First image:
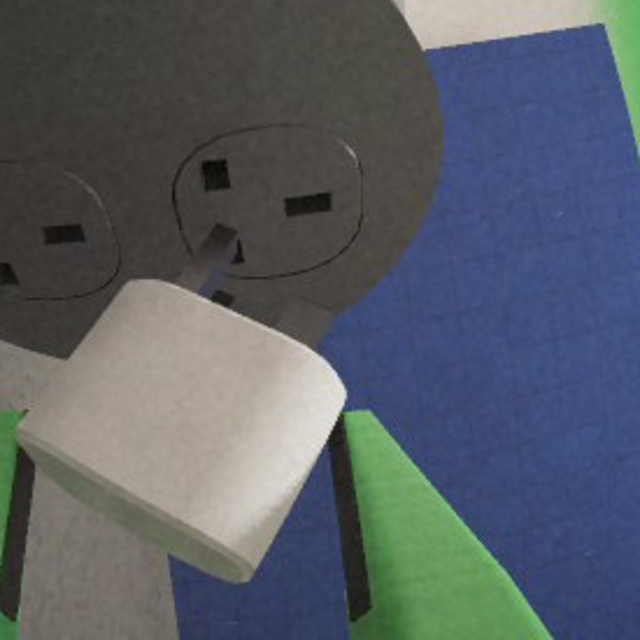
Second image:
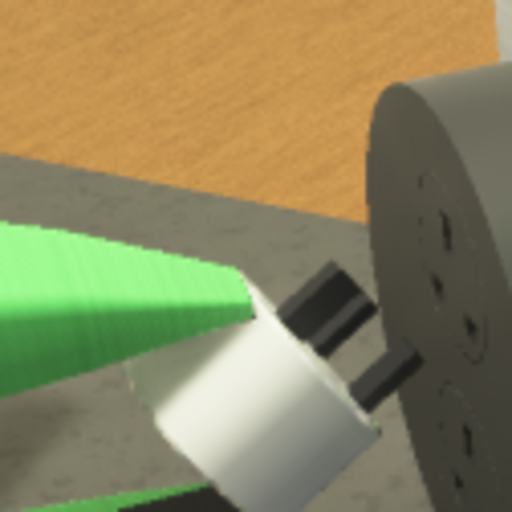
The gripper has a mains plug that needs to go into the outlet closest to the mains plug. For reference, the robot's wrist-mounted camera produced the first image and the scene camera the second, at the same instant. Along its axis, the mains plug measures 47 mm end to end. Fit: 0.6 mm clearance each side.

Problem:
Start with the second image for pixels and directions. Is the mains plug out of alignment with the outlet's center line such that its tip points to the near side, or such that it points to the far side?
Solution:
near side
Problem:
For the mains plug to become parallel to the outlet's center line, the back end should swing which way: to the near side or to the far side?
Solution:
near side
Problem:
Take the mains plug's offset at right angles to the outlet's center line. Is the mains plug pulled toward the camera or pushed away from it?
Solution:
pulled
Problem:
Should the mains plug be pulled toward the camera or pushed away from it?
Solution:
pushed
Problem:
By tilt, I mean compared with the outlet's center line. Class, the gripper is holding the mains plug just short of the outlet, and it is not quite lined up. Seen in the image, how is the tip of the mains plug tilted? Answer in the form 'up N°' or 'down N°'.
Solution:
up 29°
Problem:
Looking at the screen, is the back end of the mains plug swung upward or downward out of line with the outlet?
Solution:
downward
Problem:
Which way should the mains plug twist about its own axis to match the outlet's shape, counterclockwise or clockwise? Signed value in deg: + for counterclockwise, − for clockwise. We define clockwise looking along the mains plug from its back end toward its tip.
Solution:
+10
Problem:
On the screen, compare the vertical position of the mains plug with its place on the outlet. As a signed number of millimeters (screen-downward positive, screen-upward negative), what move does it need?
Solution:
-2 mm
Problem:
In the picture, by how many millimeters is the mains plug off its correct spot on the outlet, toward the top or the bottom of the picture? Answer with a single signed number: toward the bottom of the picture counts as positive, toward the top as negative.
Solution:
+2 mm
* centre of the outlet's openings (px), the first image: (270, 210)
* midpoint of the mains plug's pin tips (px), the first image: (274, 291)
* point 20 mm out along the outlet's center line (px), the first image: (281, 289)
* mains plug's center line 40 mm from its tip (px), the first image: (156, 482)
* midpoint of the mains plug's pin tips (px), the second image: (367, 295)
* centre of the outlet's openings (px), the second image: (450, 267)
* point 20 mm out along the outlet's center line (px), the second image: (358, 288)
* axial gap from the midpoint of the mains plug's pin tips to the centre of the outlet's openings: 19 mm
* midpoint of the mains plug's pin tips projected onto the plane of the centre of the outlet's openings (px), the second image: (453, 276)
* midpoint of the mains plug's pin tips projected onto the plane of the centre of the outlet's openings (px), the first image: (265, 217)
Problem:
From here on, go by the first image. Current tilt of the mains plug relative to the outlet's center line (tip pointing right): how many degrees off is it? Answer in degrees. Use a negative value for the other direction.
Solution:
+31
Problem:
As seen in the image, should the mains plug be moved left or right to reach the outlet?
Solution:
Right
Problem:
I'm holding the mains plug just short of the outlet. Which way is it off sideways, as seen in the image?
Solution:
Left.
